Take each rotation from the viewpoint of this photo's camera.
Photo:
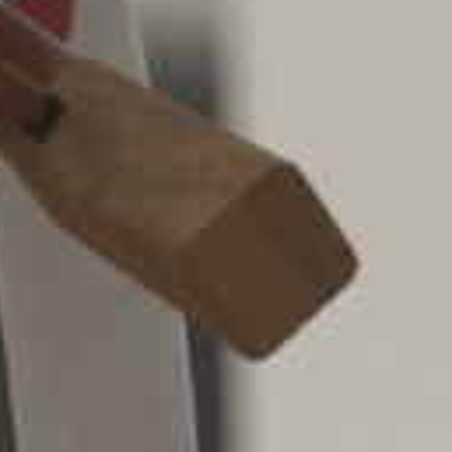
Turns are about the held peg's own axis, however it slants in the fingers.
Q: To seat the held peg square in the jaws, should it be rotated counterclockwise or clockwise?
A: counterclockwise
